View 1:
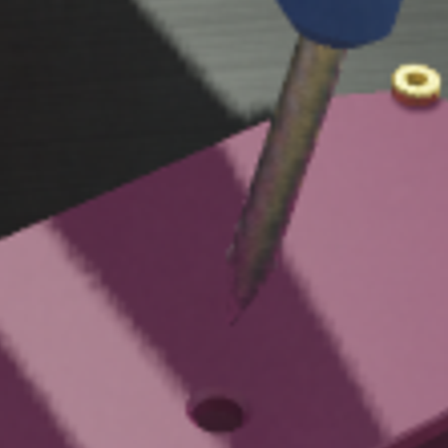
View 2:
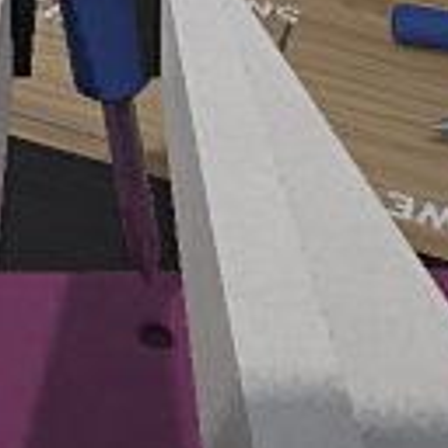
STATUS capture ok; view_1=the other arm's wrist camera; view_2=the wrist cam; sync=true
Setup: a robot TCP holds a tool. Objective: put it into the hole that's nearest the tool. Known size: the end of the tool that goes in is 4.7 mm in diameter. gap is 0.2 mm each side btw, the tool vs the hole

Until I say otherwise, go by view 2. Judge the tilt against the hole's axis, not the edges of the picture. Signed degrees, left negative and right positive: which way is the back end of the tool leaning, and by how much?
-14°
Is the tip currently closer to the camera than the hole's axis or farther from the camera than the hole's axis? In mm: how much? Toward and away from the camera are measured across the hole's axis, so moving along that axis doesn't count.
Closer, 2.2 mm
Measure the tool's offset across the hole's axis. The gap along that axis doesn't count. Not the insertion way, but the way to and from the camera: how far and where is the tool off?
2.2 mm too close to the camera
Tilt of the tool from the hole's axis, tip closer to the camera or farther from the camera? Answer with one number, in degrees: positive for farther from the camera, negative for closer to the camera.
3
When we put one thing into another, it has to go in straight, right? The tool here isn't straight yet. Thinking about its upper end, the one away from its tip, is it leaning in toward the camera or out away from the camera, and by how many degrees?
In toward the camera, 3 degrees.
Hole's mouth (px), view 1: [218, 409]
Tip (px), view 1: [230, 324]
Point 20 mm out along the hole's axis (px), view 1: [229, 258]
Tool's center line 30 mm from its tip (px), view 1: [316, 62]
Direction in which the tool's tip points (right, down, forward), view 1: [-0.25, 0.81, 0.54]
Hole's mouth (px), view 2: [156, 332]
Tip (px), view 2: [151, 288]
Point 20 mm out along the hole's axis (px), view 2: [171, 217]
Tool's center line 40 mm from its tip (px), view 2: [108, 49]
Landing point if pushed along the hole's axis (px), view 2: [145, 341]
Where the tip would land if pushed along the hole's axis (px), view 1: [225, 391]
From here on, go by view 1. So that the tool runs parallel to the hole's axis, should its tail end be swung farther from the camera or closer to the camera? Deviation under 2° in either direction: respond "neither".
Closer
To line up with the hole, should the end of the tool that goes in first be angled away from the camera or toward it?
away
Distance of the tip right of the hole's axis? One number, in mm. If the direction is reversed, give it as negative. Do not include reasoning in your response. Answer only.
0.5
